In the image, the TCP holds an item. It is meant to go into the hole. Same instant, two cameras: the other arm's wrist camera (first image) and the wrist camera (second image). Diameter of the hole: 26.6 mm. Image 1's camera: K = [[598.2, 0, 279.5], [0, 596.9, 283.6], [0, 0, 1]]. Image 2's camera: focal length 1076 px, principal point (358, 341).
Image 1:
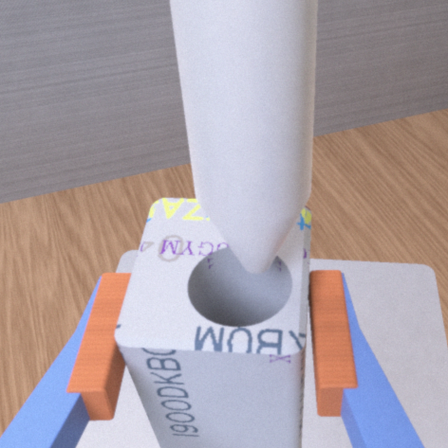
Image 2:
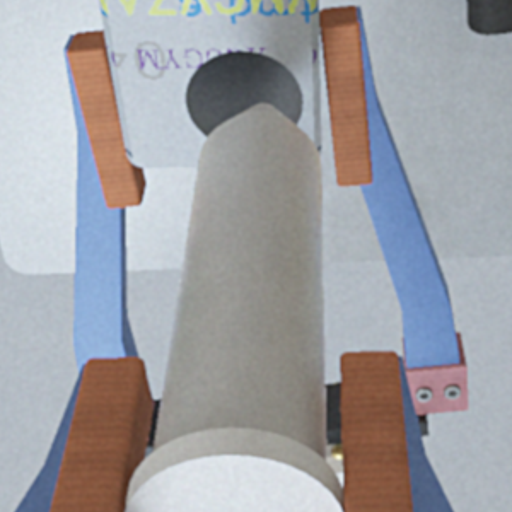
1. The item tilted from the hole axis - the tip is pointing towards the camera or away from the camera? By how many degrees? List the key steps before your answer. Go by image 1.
If it were straight, the item would be seen about 41° from end-on
It's seen about 47° from end-on
Its back end leans 47 - 41 = 6° away from the camera, so its tip points towards the camera
Answer: 6° towards

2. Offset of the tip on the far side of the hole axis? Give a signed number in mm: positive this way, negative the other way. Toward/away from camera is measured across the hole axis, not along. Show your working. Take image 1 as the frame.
Image 1: tip at (257, 265), hole at (239, 283)
Image 2: tip at (263, 116), hole at (244, 102)
Let g be the gap along the axis, d the offset away from image 1's camera, and s the offset to the right in image 1
s ≈ 4.6 mm
In image 1 it looks 4.2 mm out along the axis: 0.63 g + 0.78 d - 0.02 s = 4.2
In image 2 it looks 2.6 mm out along the axis: 0.56 g - 0.79 d - 0.23 s = 2.6
Solving: g = 6.7 mm, d = 0.1 mm
Answer: 0.1

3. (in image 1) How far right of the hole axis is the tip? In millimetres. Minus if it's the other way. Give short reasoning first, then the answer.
Tip at (257, 265), hole at (239, 283)
Gap along the axis ≈ 6.6 mm
Pushed straight in, it lands at (258, 281)
Its miss has a component of 18.3 px right
Scale that way ≈ 3.95 px/mm
Offset = 18.3 / 3.95 = 4.6 mm
Answer: 4.6

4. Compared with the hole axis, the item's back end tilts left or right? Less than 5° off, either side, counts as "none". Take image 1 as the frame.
none
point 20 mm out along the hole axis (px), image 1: (234, 228)
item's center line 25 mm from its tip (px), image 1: (252, 179)
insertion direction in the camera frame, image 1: [0.01, 0.62, 0.78]
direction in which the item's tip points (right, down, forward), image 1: [0.01, 0.71, 0.70]
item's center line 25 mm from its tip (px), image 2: (259, 175)
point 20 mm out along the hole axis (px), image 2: (241, 156)
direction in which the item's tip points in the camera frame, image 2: [-0.03, -0.64, 0.77]
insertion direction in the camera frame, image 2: [-0.04, -0.73, 0.68]
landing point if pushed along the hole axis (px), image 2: (264, 98)

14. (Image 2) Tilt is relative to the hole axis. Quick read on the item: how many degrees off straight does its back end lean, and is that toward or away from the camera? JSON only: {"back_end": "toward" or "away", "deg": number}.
{"back_end": "toward", "deg": 7}

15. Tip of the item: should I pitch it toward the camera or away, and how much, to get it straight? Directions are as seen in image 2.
Toward, 7°
